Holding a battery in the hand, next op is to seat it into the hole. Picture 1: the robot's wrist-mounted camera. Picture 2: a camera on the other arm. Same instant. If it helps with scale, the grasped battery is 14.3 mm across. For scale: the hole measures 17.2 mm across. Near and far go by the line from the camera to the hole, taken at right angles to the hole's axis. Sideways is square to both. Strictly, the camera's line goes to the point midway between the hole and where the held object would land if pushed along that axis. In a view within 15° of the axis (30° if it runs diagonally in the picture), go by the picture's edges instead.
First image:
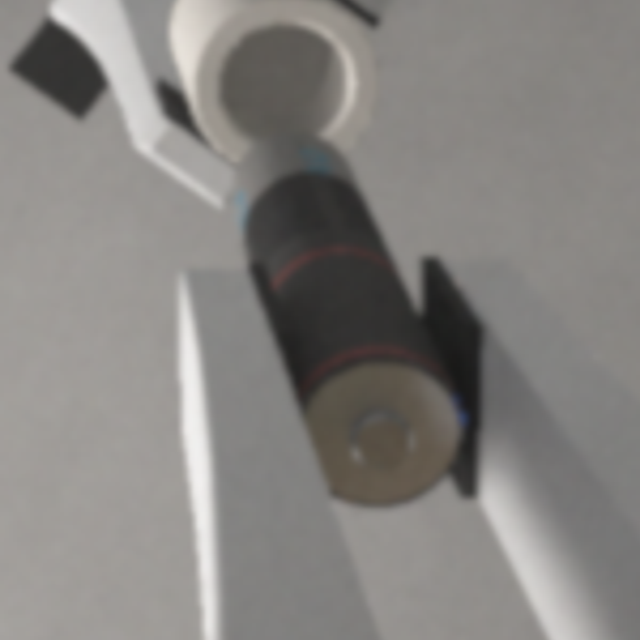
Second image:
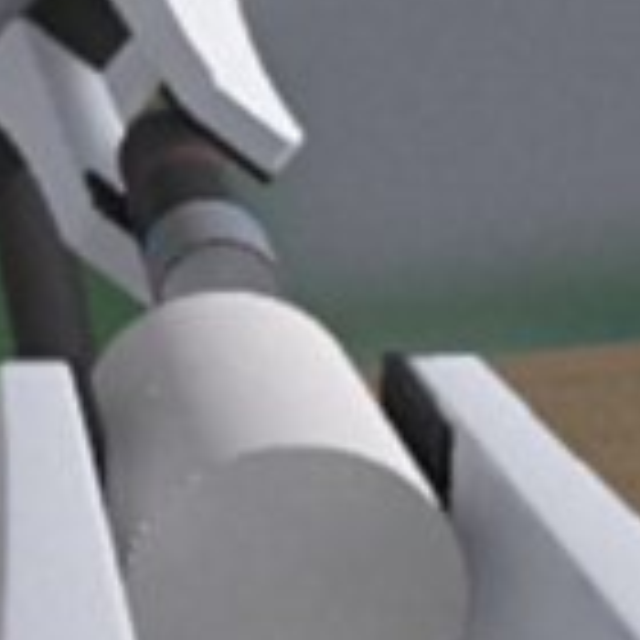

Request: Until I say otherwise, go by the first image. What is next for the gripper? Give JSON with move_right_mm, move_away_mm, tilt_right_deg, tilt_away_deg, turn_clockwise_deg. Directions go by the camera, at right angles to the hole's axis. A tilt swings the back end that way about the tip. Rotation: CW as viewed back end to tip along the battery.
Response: {"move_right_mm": 5.1, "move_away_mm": -1.8, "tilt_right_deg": 3, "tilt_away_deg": -1, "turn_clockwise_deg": 0}
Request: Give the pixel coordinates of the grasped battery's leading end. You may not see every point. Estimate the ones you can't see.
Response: (292, 187)
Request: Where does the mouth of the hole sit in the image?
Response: (285, 86)
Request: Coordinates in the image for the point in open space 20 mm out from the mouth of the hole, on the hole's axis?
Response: (315, 137)
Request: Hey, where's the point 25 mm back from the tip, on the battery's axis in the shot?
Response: (328, 289)
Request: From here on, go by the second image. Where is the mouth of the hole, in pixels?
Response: (218, 421)
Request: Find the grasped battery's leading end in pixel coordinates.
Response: (221, 301)
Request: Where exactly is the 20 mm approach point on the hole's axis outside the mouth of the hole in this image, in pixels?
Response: (180, 330)
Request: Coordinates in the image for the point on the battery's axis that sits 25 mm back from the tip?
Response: (190, 218)
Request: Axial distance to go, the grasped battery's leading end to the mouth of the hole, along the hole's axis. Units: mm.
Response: 26.0 mm
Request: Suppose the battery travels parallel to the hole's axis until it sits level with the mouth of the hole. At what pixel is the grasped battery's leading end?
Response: (277, 415)
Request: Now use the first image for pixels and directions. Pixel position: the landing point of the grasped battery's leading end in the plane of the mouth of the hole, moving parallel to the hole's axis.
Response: (257, 114)
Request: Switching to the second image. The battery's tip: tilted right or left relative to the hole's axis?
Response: left
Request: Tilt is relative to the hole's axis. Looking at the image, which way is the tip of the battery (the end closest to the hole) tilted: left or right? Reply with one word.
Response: left
